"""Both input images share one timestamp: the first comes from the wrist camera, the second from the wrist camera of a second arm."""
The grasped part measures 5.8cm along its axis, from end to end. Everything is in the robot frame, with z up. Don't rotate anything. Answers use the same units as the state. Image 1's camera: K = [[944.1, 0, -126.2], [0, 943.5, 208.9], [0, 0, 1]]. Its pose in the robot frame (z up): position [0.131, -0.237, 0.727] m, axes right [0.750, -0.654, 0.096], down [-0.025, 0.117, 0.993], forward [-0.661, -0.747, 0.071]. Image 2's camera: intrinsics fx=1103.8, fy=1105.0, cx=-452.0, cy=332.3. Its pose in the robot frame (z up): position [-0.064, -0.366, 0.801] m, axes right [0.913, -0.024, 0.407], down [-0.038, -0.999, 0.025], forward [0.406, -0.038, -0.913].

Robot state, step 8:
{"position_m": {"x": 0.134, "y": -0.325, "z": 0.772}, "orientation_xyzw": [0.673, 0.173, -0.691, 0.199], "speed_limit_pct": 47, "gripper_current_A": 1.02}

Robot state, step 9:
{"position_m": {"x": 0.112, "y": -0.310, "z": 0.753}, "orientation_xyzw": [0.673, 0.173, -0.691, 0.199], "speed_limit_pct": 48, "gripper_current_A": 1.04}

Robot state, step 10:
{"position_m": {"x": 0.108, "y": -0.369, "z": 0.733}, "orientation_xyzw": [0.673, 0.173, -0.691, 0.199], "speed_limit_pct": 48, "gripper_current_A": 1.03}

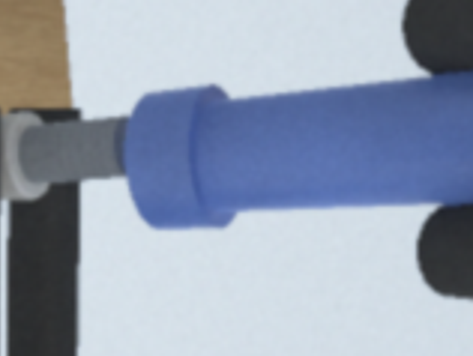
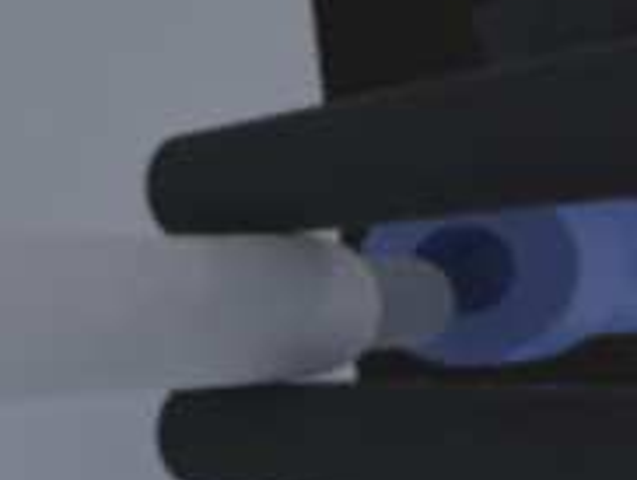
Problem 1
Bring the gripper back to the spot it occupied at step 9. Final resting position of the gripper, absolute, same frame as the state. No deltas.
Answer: {"x": 0.112, "y": -0.310, "z": 0.753}

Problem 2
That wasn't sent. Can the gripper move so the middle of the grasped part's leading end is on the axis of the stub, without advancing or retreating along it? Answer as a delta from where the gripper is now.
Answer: {"x": 0.000, "y": -0.003, "z": -0.002}

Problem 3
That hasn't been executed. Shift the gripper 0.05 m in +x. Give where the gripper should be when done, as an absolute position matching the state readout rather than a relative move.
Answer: {"x": 0.158, "y": -0.369, "z": 0.733}

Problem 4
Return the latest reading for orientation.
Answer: [0.673, 0.173, -0.691, 0.199]
